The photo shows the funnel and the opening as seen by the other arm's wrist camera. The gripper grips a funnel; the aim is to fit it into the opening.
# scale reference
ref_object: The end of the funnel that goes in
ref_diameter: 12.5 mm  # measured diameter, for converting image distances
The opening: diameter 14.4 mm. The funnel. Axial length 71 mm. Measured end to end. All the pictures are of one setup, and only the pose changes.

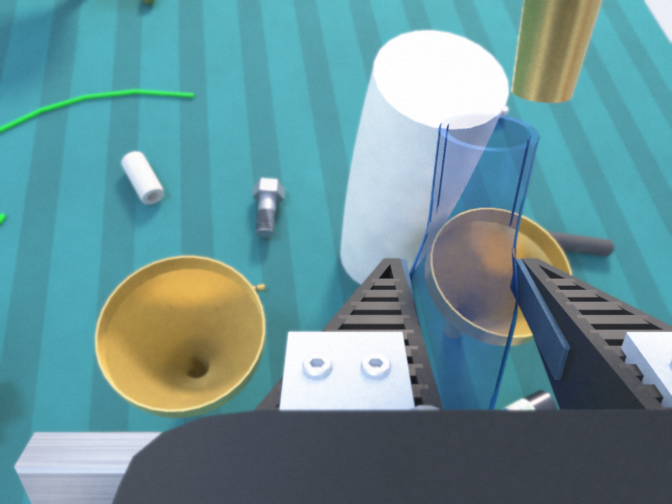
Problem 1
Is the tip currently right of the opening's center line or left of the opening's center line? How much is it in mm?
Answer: right, 8 mm

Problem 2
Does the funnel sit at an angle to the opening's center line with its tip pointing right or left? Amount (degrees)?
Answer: 0°

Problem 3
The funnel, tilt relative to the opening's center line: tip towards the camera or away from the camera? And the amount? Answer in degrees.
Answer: 0°

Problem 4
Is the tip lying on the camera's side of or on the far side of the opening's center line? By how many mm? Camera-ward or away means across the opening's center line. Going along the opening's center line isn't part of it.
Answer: far side, 4 mm
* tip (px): [541, 92]
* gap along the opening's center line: 6 mm

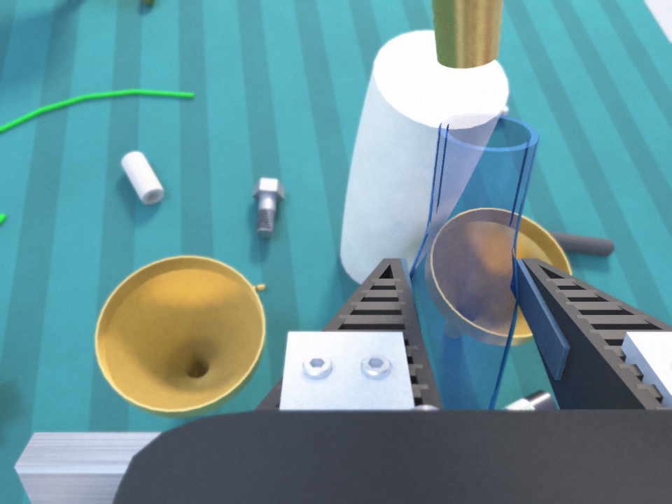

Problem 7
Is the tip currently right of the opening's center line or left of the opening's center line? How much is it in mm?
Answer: left, 5 mm

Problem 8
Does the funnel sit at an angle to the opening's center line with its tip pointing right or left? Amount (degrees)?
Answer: right, 7°

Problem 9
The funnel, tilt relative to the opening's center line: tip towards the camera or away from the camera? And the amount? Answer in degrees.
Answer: away, 9°

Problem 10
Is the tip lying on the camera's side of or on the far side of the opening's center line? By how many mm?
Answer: far side, 1 mm
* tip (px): [467, 55]
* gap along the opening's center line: 12 mm

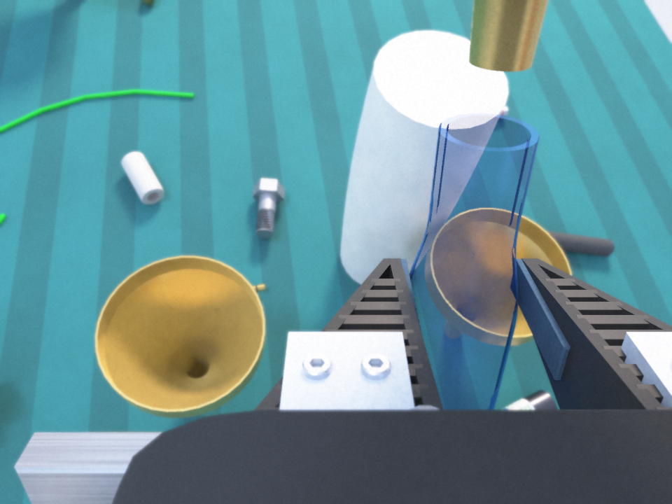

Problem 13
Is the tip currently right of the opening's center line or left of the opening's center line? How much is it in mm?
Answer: 0 mm

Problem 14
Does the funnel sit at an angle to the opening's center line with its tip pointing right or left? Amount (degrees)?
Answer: 0°

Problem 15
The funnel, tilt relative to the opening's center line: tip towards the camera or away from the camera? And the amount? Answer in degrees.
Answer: 0°

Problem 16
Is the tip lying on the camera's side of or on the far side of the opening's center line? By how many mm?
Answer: 0 mm
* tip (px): [499, 62]
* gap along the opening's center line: 12 mm

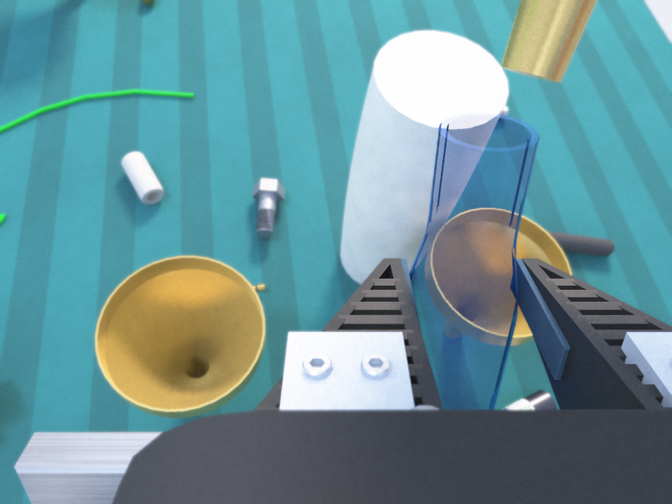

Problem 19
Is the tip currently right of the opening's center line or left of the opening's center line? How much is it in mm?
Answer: right, 5 mm

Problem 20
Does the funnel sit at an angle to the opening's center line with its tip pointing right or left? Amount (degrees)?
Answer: left, 10°

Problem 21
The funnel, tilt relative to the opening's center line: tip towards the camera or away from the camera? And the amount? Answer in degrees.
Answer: towards, 18°

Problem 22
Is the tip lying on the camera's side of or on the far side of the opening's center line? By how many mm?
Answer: far side, 2 mm
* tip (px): [530, 75]
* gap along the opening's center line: 10 mm

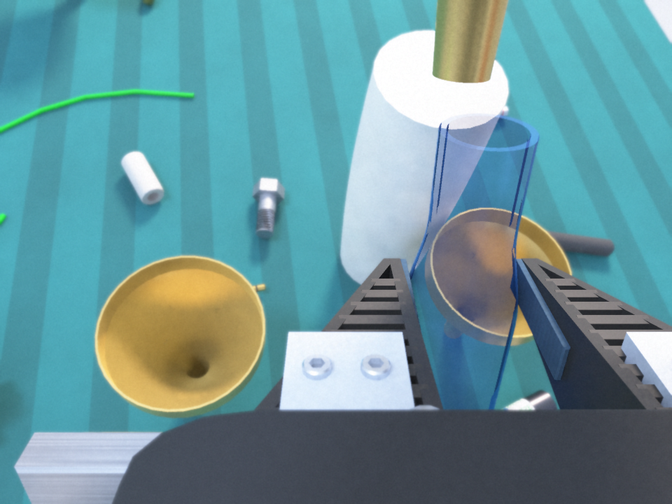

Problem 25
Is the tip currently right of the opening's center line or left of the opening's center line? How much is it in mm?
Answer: left, 6 mm

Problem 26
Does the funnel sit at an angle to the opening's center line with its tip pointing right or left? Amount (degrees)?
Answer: left, 1°

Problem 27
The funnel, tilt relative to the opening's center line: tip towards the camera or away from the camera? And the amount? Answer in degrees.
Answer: towards, 4°

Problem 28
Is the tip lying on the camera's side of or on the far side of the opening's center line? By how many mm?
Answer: far side, 3 mm
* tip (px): [461, 76]
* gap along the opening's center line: 8 mm

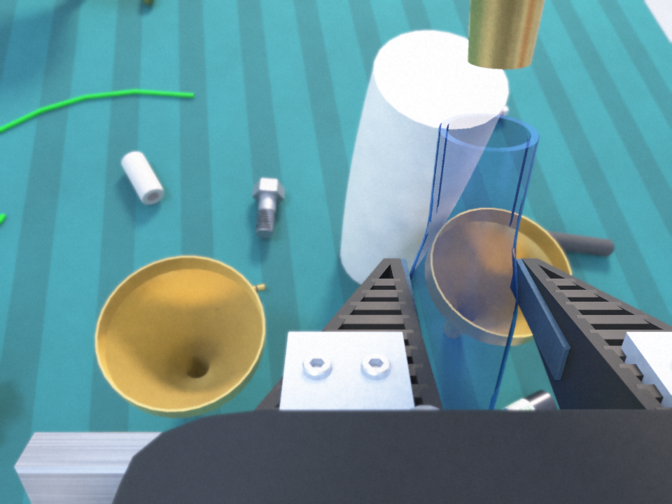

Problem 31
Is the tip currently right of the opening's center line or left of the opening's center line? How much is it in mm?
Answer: 0 mm

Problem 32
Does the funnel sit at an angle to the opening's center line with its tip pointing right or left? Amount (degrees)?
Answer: right, 2°

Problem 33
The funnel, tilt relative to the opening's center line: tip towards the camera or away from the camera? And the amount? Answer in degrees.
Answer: towards, 1°

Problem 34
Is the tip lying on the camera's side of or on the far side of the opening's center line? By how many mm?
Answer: camera's side, 1 mm
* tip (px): [498, 61]
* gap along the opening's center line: 12 mm

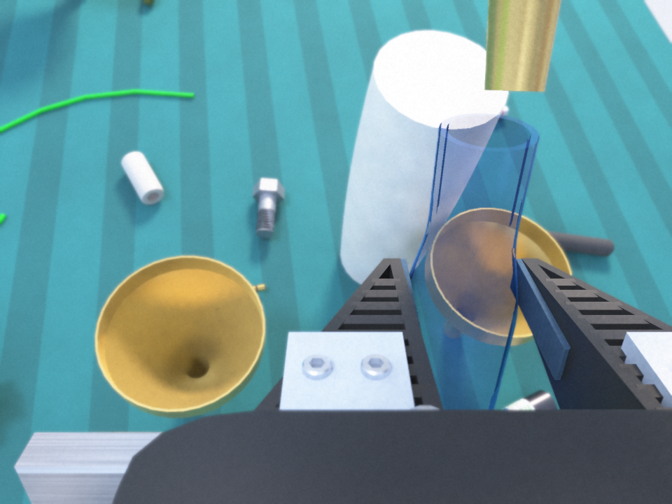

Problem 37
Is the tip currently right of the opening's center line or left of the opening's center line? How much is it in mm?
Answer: right, 3 mm

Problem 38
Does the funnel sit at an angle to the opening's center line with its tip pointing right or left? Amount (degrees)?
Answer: right, 4°

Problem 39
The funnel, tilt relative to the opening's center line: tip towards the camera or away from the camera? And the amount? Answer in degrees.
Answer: towards, 18°

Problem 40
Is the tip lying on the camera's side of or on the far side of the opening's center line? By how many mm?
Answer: far side, 4 mm
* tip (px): [513, 91]
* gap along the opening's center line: 6 mm

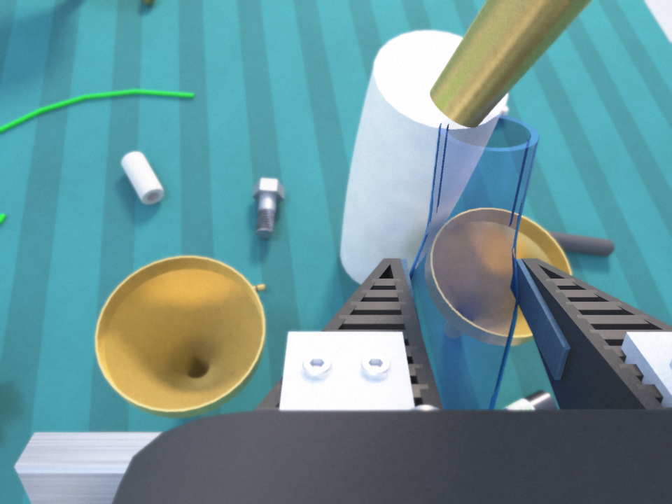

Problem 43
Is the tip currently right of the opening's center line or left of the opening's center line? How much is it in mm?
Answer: left, 6 mm

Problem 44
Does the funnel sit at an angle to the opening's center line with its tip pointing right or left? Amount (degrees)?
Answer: left, 29°

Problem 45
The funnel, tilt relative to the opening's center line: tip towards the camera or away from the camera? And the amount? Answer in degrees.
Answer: away, 5°

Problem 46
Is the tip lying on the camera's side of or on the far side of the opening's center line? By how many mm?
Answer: camera's side, 4 mm
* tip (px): [454, 107]
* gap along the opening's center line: 5 mm
